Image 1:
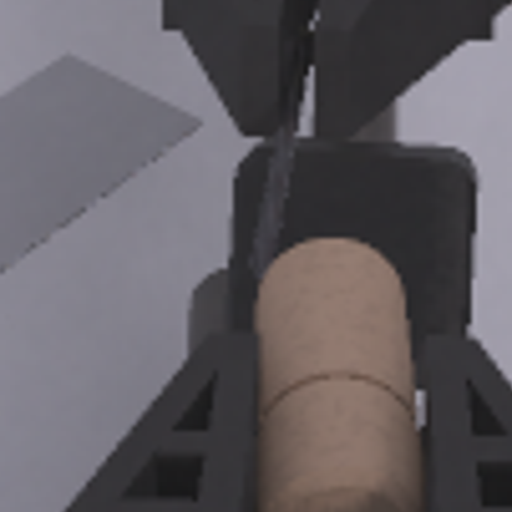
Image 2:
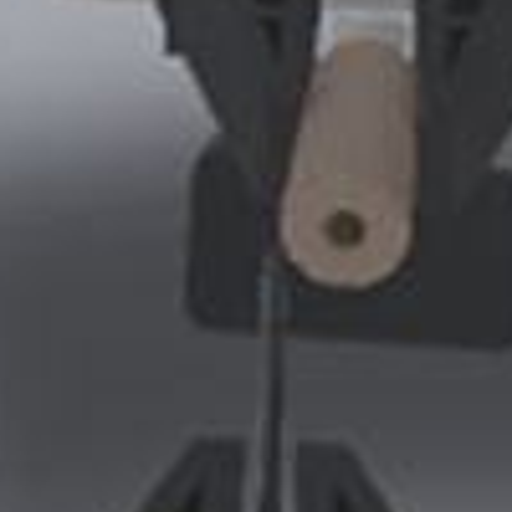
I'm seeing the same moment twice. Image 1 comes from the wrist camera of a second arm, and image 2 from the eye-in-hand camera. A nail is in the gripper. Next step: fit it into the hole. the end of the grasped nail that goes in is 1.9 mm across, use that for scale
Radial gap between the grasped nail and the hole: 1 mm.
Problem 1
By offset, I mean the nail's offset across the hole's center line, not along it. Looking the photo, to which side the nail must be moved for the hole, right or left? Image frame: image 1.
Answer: Right

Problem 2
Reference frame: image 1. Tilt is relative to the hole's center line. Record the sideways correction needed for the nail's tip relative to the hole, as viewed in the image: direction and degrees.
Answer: Right, 5°

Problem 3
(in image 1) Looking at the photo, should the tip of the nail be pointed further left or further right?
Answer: It should be pointed further right.

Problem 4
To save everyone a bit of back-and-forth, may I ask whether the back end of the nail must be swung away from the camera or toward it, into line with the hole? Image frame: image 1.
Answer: Toward

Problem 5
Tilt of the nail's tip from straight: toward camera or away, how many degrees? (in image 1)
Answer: Toward, 3°

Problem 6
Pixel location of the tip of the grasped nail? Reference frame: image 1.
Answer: [258, 276]

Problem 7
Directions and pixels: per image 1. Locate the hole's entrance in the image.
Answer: [330, 301]

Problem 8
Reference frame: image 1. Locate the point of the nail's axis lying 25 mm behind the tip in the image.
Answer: [281, 160]

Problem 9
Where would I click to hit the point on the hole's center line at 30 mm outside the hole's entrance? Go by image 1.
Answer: [322, 142]

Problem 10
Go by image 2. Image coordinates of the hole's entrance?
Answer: [344, 231]

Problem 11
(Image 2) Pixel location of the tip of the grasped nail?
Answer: [276, 247]

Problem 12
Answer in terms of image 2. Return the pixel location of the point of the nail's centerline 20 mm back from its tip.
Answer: [273, 351]

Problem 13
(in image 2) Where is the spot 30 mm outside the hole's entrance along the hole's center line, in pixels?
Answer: [318, 404]

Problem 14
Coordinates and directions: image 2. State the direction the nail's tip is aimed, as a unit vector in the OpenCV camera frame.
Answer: [0.03, -0.27, 0.96]

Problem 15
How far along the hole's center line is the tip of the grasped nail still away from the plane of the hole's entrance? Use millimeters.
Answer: 6 mm

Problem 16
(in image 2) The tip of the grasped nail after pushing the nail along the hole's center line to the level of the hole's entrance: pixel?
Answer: [282, 219]

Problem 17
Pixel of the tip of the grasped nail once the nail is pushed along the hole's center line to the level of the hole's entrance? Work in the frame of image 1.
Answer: [258, 310]
